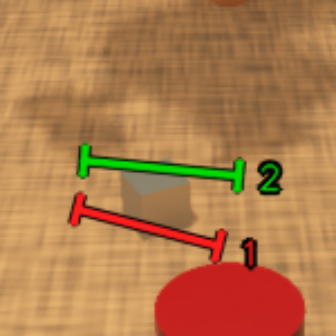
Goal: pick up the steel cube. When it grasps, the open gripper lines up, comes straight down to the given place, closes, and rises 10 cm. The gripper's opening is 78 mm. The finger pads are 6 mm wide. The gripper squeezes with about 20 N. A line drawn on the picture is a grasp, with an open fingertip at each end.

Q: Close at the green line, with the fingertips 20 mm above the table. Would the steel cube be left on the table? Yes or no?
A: Yes
